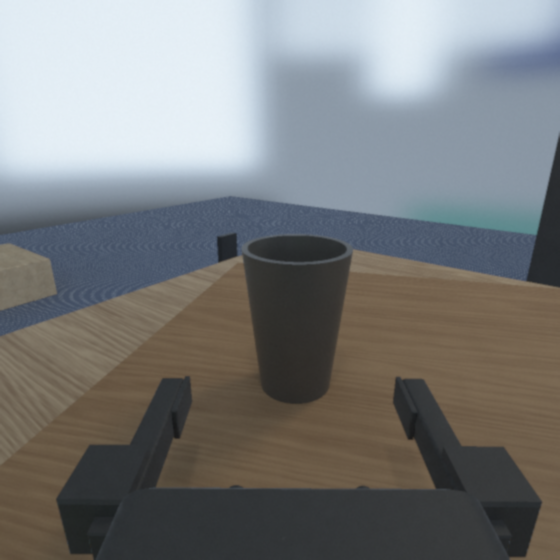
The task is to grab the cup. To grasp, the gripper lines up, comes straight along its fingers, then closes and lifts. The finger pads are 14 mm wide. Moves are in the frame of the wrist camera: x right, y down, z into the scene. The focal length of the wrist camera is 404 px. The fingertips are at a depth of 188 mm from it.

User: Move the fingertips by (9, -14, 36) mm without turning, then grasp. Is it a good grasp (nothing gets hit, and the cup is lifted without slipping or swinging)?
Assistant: No.

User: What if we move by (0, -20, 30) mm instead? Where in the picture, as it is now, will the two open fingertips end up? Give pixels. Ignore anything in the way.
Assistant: (203, 336) and (378, 337)

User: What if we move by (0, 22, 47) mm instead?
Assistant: (209, 405) and (371, 405)
